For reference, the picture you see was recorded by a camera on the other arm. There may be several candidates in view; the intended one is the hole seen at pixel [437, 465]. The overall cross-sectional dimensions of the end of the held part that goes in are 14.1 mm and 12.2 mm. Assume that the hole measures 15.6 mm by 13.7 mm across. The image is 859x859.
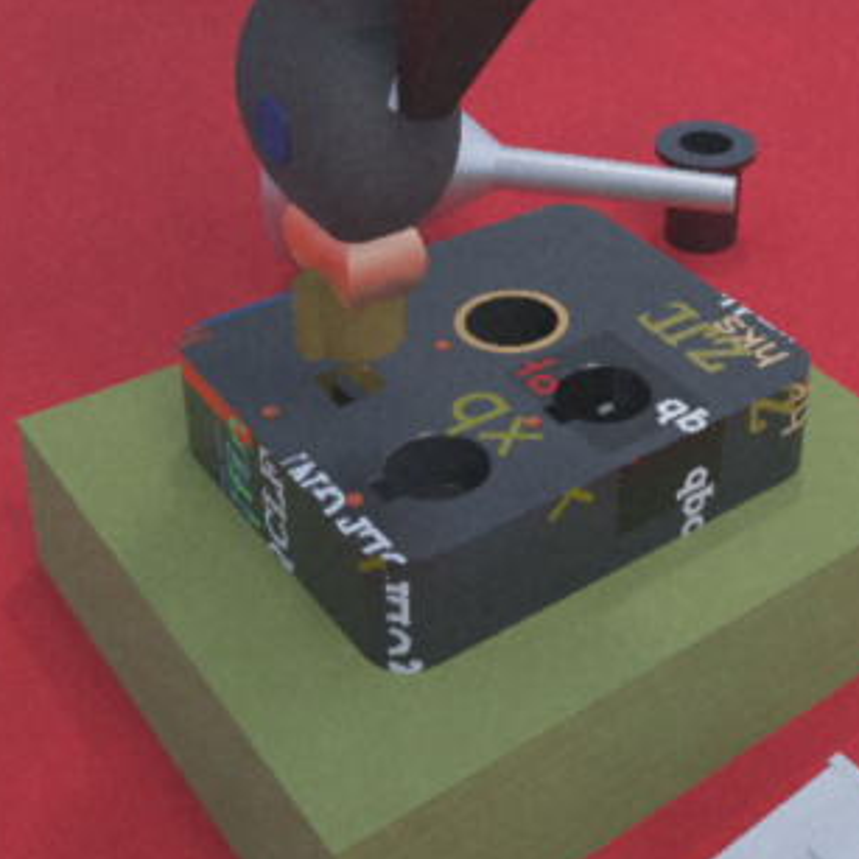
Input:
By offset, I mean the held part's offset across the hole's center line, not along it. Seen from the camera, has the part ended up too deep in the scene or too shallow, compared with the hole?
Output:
Too deep
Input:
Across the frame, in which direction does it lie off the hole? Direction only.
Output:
left
